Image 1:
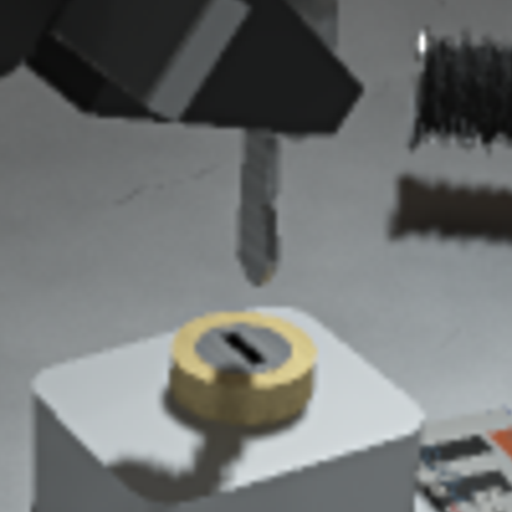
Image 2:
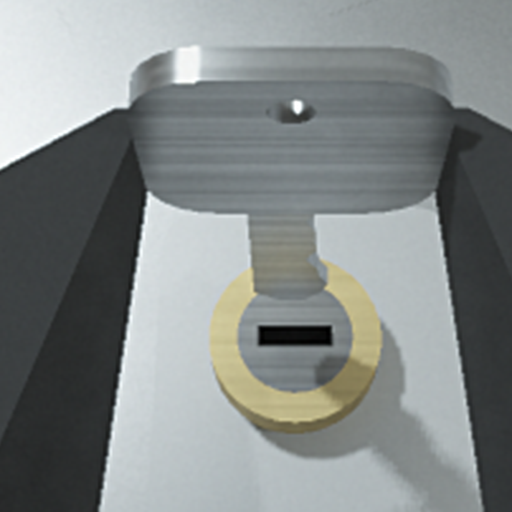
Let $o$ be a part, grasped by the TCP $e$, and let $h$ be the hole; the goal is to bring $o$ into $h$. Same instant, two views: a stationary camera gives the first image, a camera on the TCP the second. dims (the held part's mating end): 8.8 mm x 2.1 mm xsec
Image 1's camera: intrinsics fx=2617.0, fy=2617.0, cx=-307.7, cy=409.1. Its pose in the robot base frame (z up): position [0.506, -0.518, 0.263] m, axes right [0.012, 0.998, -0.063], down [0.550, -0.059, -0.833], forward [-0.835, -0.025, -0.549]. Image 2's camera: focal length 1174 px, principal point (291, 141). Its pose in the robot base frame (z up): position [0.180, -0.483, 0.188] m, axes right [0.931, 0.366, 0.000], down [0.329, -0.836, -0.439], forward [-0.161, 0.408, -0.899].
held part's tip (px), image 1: (257, 281)
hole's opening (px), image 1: (243, 348)
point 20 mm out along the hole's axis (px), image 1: (250, 236)
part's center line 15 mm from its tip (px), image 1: (262, 194)
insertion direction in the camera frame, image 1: [0.06, 0.83, 0.55]
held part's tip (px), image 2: (291, 292)
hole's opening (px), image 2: (295, 335)
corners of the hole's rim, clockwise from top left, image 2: (257, 324), (332, 324), (332, 346), (257, 346)
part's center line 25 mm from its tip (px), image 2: (291, 212)
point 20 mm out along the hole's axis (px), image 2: (295, 284)
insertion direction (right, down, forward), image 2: [0.00, 0.44, 0.90]
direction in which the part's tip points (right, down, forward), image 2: [0.00, 0.44, 0.90]
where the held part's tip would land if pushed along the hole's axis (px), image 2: (291, 320)
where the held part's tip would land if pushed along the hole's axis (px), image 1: (253, 344)
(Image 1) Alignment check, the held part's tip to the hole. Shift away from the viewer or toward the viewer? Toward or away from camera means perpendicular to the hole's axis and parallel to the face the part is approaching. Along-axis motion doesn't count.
toward
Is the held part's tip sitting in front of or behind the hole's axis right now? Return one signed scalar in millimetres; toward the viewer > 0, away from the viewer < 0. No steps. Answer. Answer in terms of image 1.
-1.5
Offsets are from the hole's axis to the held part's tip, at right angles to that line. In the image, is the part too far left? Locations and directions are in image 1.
No
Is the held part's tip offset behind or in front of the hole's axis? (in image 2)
behind
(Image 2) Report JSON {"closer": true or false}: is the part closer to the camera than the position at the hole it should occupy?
{"closer": false}
